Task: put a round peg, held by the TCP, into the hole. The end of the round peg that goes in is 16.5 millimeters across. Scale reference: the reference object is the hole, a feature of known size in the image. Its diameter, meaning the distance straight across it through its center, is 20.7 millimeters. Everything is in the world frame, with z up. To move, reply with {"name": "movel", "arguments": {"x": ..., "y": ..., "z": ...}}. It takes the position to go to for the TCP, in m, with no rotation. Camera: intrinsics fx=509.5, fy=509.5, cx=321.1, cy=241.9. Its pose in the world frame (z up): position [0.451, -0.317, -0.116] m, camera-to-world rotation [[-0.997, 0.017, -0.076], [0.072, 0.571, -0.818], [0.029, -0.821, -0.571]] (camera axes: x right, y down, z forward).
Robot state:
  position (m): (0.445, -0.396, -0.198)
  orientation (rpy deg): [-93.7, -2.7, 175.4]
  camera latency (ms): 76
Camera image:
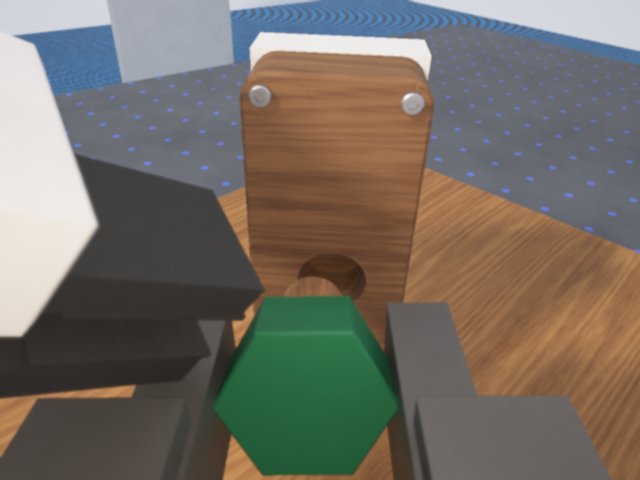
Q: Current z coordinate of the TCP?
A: -0.198
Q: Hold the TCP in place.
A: {"name": "movel", "arguments": {"x": 0.445, "y": -0.396, "z": -0.198}}
